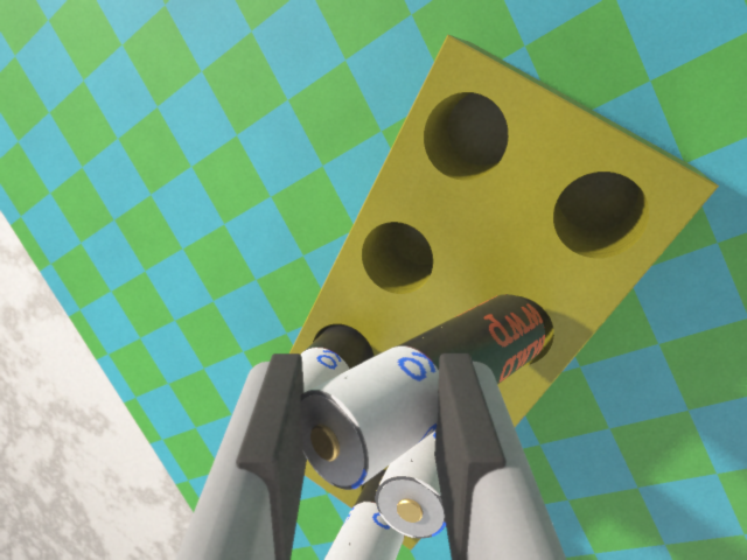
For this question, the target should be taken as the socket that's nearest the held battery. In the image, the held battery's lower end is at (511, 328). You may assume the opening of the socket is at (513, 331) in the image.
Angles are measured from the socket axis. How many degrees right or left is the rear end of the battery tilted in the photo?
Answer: 22° left.

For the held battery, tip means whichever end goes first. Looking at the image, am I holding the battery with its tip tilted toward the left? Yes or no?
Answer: No

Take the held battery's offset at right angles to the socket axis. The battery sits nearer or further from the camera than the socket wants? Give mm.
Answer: Nearer, 4 mm.

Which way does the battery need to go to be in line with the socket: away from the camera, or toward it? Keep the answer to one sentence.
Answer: It needs to go away from the camera.

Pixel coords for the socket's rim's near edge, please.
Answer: (523, 296)

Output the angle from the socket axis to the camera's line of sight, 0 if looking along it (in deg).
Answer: 25°

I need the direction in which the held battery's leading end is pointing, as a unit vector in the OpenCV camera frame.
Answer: [0.67, -0.24, 0.70]

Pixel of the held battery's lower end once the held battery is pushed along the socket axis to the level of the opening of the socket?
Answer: (514, 317)
